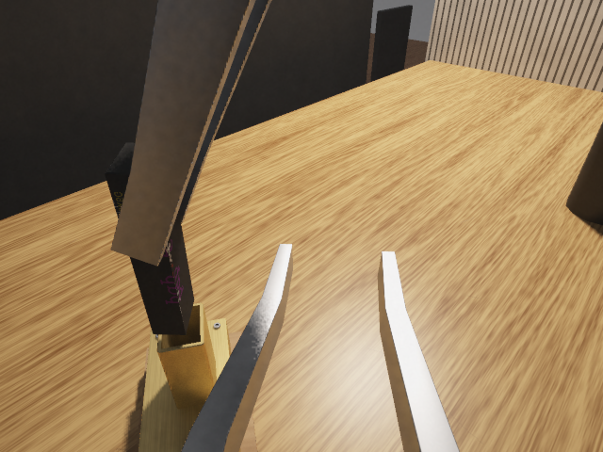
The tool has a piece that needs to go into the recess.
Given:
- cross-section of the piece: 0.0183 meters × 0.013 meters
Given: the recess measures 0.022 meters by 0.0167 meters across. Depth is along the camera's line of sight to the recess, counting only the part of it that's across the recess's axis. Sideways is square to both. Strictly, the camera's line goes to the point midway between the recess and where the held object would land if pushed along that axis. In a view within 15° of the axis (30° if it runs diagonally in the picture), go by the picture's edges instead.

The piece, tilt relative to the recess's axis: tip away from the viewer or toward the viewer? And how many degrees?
5° away
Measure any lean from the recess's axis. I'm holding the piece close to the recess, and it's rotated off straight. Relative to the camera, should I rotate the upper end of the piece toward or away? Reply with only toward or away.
away
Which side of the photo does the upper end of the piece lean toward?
The right.
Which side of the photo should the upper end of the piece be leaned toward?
The left.
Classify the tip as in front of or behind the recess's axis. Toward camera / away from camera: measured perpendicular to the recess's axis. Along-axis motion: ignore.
In front
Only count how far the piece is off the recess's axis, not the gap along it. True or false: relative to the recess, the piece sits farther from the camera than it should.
False
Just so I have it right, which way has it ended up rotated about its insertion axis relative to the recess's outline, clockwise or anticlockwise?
Clockwise
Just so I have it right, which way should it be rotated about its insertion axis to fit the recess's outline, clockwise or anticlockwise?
Anticlockwise
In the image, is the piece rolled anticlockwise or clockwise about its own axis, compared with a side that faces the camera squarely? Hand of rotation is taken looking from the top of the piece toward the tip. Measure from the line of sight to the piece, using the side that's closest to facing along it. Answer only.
Clockwise
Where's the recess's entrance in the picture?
[181, 325]
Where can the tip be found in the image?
[174, 316]
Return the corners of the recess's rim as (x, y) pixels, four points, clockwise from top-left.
[163, 310], [199, 304], [200, 341], [160, 348]
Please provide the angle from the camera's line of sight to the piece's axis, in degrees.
39
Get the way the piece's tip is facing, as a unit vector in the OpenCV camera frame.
[-0.06, 0.77, 0.64]
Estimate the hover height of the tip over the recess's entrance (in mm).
13
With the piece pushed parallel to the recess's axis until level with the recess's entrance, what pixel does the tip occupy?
[180, 336]
